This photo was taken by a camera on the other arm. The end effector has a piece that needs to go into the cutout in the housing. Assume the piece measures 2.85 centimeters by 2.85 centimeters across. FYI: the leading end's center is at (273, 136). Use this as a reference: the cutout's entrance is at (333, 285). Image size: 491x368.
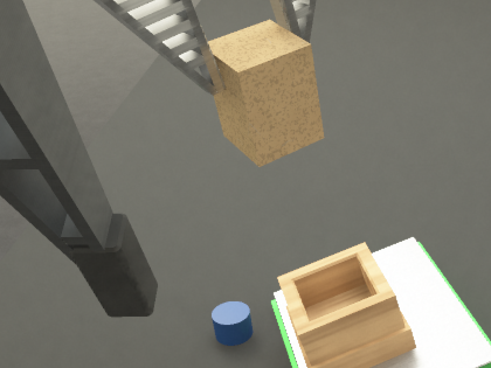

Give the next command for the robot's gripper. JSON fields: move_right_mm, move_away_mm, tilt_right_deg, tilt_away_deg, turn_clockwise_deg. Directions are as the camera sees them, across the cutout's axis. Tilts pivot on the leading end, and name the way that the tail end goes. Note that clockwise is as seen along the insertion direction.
{"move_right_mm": 1.8, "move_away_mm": -13.6, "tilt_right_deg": -8, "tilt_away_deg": 7, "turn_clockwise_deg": 17}
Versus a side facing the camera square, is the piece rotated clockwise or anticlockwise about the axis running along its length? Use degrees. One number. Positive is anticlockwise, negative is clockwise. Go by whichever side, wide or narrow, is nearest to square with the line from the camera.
24.1
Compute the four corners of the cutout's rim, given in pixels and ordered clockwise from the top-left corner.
(293, 279), (356, 254), (377, 292), (308, 320)
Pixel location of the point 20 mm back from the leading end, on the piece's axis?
(263, 89)
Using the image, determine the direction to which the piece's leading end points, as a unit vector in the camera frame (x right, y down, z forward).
[0.08, 0.71, 0.70]
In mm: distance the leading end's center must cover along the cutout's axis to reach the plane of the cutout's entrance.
67.9 mm
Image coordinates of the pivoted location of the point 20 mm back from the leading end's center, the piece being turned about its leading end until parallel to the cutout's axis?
(255, 89)
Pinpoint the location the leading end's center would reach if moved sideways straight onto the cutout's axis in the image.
(283, 149)
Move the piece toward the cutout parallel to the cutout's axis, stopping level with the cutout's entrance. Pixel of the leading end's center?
(323, 269)
